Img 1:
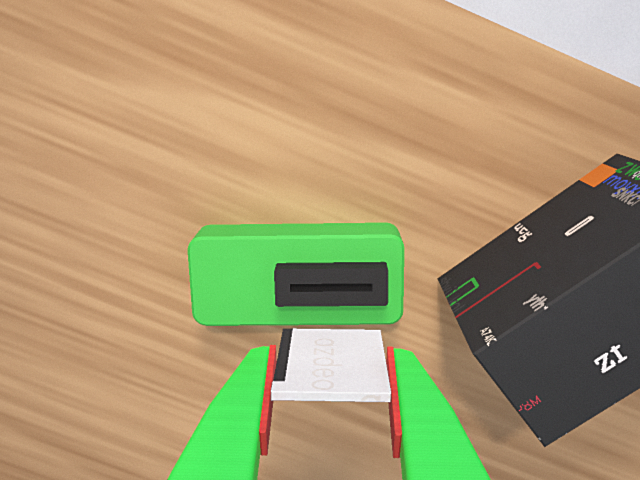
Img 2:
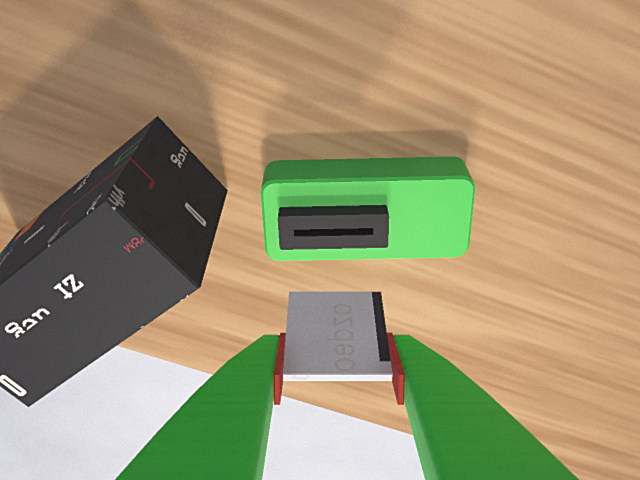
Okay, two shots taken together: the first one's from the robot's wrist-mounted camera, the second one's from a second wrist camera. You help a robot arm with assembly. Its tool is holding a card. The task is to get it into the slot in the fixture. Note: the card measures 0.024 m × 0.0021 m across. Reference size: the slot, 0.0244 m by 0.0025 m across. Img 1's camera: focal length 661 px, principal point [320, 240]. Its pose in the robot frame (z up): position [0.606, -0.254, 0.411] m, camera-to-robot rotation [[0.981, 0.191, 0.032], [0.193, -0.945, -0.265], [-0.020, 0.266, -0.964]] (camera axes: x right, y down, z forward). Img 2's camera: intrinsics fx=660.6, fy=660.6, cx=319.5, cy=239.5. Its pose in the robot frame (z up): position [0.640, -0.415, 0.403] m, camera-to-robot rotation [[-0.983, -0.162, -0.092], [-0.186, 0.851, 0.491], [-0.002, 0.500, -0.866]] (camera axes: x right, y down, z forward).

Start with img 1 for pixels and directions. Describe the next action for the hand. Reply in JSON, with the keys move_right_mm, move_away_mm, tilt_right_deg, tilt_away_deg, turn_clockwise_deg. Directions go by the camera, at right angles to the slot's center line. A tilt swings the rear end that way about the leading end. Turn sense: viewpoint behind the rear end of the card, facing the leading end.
{"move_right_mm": -0.2, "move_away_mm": 0.0, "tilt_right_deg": 0, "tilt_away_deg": 0, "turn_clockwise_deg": -1}
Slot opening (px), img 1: [331, 287]
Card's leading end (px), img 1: [331, 332]
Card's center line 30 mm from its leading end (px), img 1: [330, 392]
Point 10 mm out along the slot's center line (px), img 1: [331, 299]
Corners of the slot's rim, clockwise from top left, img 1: [289, 284], [372, 283], [372, 291], [290, 292]
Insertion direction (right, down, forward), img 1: [0.02, -0.27, 0.96]
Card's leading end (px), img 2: [335, 294]
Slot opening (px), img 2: [333, 232]
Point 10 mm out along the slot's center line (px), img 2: [334, 249]
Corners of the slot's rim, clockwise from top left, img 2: [293, 229], [373, 227], [373, 235], [293, 236]
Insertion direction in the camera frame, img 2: [0.00, -0.50, 0.87]
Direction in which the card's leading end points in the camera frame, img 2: [0.00, -0.50, 0.87]
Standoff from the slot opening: 33.2 mm
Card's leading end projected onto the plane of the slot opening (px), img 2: [333, 232]
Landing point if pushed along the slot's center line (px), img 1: [331, 287]
